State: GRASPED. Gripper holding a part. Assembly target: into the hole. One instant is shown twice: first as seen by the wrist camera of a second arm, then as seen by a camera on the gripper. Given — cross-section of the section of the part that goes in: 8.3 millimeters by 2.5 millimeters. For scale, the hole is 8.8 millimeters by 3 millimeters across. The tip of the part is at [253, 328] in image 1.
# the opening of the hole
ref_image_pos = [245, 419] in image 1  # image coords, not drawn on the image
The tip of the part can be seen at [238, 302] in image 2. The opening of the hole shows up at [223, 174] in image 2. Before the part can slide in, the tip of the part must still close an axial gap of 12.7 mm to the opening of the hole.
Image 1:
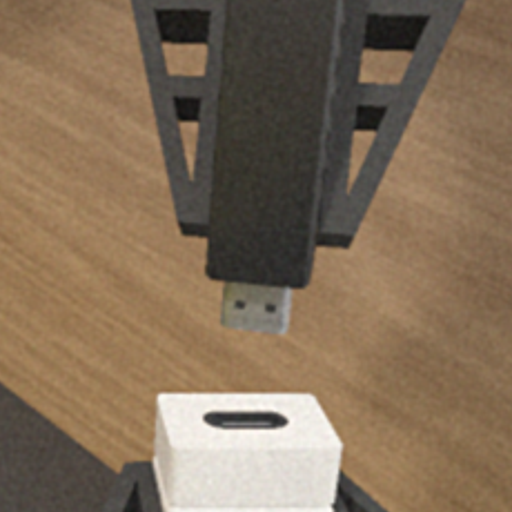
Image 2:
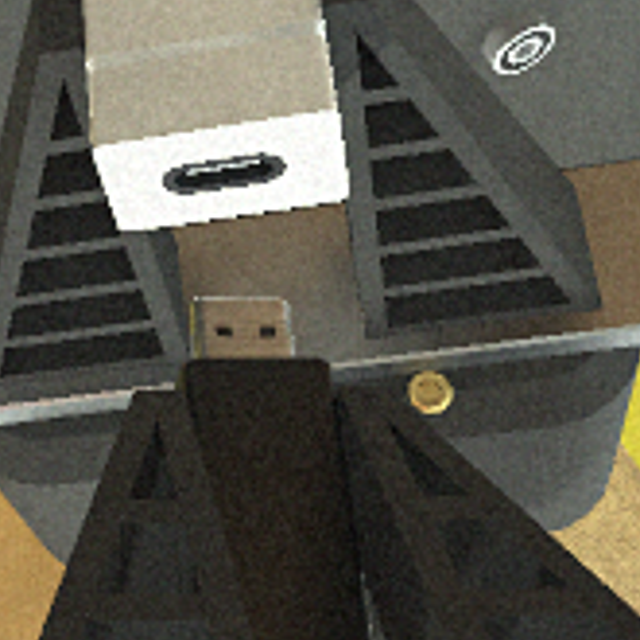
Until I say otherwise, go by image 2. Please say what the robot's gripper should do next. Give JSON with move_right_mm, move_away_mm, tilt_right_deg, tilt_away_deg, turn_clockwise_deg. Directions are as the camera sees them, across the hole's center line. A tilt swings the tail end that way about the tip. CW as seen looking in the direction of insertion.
{"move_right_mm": 0.1, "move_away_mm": 0.0, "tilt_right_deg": 0, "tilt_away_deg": 0, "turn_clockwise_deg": -18}
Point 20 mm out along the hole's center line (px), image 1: [259, 272]
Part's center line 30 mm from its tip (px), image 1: [278, 80]
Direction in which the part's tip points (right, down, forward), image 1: [0.00, 0.91, 0.40]
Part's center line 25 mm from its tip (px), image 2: [274, 590]
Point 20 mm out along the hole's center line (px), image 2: [249, 381]
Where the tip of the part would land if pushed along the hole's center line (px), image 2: [222, 174]
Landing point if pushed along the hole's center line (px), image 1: [244, 419]
